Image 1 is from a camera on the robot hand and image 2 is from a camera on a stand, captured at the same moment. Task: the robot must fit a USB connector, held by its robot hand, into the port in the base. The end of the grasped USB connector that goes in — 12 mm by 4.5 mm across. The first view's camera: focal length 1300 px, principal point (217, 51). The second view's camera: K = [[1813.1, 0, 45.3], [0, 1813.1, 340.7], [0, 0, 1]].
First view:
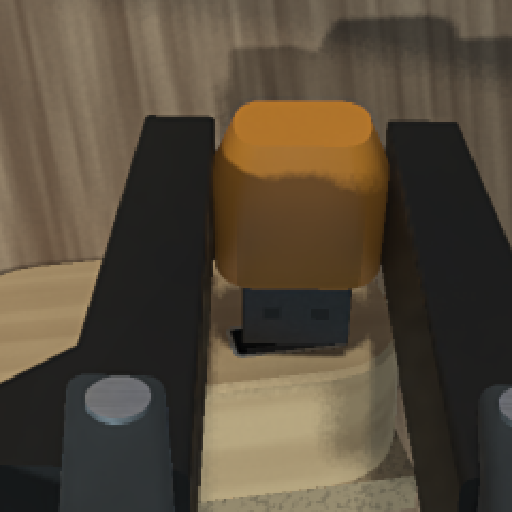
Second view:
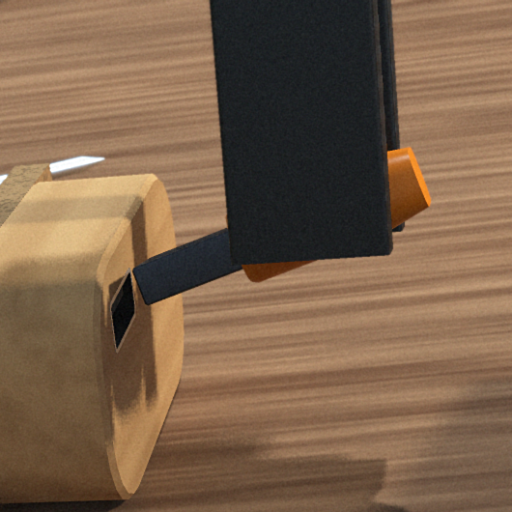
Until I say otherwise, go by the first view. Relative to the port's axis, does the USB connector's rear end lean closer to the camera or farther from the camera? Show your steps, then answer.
If it were straight, the USB connector would be seen about 55° from end-on
It's seen about 38° from end-on
Its rear end leans 55 - 38 = 17° closer to the camera, so its tip points farther from the camera
So: closer

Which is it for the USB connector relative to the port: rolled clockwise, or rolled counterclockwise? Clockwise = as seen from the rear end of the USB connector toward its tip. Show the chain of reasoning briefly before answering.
Across its tip, its midline runs from (242, 328) to (346, 330)
Matched to the port, that would run from (243, 337) to (345, 321)
So it's rolled about 12° clockwise
So: clockwise

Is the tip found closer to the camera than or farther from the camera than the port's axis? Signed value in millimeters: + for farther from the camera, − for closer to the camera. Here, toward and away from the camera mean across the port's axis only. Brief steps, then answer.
The first view: tip at (294, 329), port at (286, 337)
The second view: tip at (147, 281), port at (123, 309)
Let g be the gap along the axis, d the offset away from the first view's camera, and s the offset to the right in the first view
s ≈ 0.9 mm
In the first view it looks 0.9 mm out along the axis: 0.82 g + 0.58 d = 0.9
In the second view it looks -3.0 mm across the axis (down is positive): 1.0 d + 0.08 s = -3.0
Solving: g = 3.3 mm, d = -3.1 mm
So: -3.1

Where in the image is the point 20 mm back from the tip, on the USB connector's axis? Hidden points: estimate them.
(299, 210)

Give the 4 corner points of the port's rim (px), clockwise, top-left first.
(229, 330), (332, 319), (343, 344), (238, 355)

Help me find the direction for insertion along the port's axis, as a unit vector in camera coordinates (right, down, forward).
[-0.01, 0.92, 0.39]

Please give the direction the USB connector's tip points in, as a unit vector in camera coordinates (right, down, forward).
[0.01, 0.76, 0.64]

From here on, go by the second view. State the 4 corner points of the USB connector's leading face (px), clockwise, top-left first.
(130, 269), (149, 257), (163, 293), (145, 306)

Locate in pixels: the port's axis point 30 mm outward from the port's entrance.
(386, 294)

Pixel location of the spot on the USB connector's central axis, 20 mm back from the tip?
(311, 218)

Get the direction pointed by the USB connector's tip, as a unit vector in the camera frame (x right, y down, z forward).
[-0.90, 0.35, 0.27]

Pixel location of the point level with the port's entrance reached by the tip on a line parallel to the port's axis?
(119, 283)

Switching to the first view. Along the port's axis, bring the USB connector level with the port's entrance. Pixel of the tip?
(293, 353)

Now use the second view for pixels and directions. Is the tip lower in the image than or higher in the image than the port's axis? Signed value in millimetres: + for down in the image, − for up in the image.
-3.0

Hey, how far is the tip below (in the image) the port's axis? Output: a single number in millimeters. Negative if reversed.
-3.0
